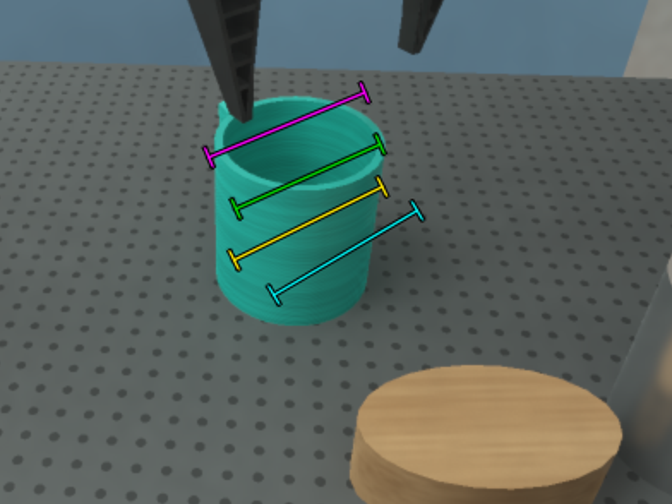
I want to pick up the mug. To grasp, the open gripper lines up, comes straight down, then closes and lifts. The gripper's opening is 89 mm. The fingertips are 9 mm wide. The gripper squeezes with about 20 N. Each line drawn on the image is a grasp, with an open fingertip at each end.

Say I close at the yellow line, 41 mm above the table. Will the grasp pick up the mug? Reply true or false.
true
